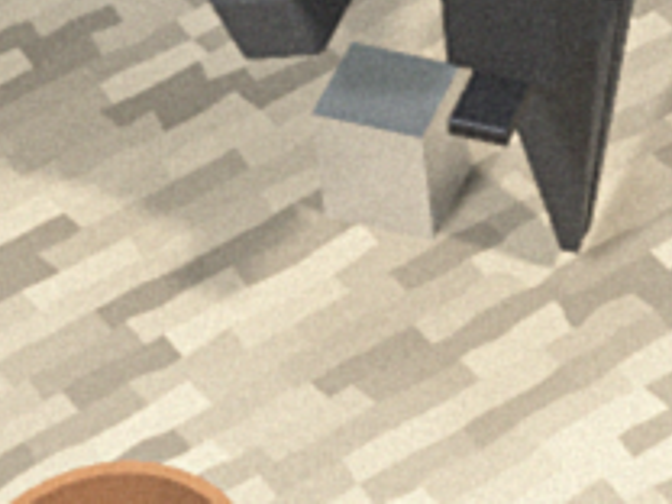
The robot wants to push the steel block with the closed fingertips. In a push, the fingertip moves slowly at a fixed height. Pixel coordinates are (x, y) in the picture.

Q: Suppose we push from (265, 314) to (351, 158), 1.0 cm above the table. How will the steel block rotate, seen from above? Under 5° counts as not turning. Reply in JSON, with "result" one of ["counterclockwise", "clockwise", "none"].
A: {"result": "clockwise"}
